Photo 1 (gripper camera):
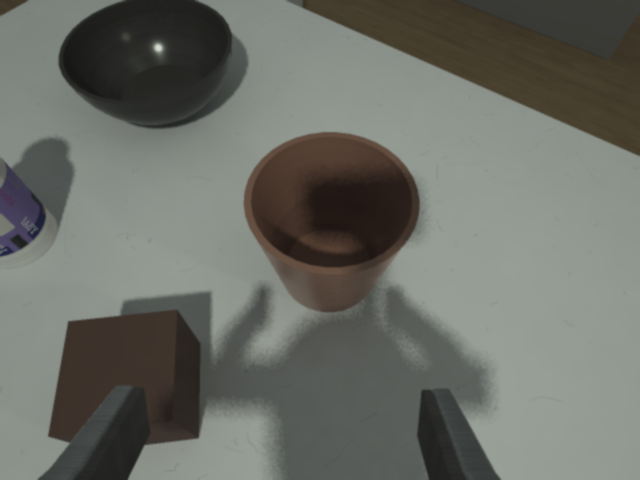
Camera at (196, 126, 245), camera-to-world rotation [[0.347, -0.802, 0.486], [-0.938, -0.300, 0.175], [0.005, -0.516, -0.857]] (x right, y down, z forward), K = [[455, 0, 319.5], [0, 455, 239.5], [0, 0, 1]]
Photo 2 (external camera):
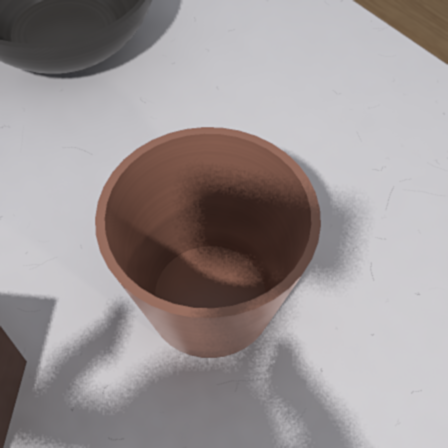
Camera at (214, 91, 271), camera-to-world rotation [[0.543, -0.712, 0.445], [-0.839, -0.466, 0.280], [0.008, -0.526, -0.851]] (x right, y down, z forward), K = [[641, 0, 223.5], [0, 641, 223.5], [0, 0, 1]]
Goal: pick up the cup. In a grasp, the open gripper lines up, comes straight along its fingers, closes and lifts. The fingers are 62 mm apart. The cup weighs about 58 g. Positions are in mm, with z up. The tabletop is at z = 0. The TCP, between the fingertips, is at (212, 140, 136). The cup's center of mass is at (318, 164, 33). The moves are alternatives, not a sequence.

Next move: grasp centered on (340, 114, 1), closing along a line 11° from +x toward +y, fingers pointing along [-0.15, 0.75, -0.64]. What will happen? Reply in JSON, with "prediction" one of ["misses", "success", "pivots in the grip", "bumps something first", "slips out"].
{"prediction": "bumps something first"}

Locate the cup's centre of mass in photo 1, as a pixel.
(329, 239)

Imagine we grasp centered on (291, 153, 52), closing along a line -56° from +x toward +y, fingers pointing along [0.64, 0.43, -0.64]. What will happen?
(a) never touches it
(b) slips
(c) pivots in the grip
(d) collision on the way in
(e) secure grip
d

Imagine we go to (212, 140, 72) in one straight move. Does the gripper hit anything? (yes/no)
no
